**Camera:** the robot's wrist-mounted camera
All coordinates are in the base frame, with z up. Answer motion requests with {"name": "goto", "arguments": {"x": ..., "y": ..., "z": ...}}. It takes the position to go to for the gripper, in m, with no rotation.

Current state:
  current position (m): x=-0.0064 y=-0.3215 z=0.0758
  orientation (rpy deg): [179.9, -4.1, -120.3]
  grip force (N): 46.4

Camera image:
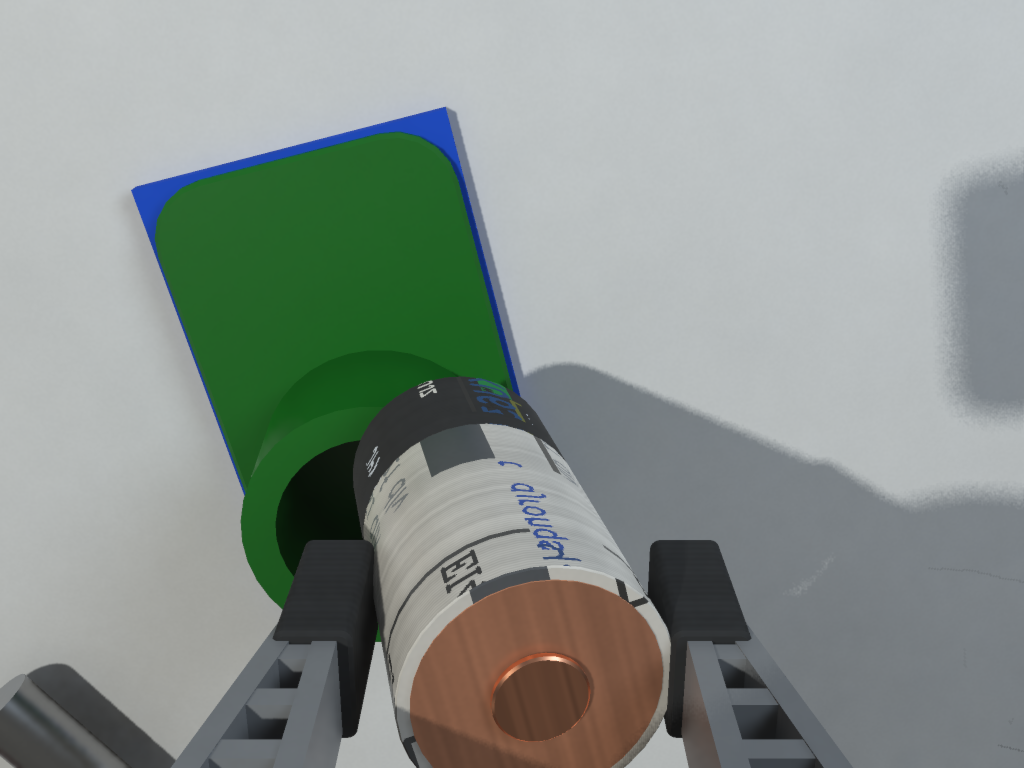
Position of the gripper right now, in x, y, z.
x=-0.0064 y=-0.3215 z=0.0758
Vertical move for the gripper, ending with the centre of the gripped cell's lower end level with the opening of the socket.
{"name": "goto", "arguments": {"x": -0.0064, "y": -0.3215, "z": 0.0705}}
